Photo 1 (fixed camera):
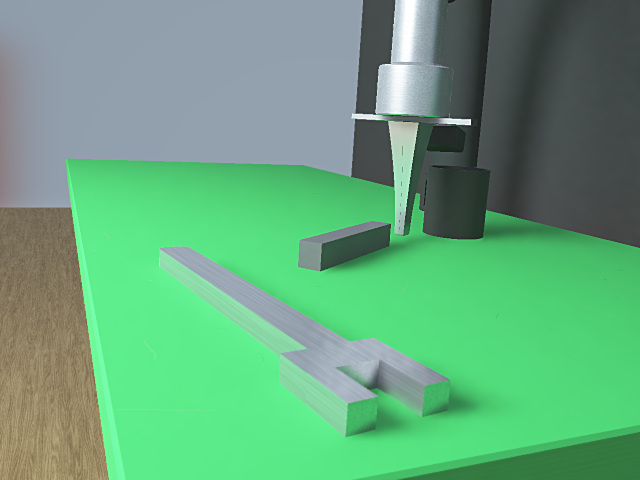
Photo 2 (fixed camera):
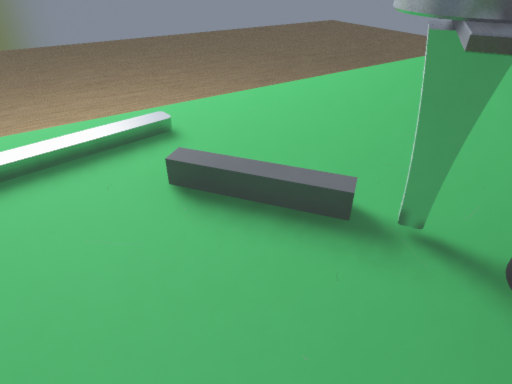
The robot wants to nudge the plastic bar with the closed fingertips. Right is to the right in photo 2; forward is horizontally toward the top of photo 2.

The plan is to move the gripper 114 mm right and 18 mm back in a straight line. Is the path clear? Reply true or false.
false
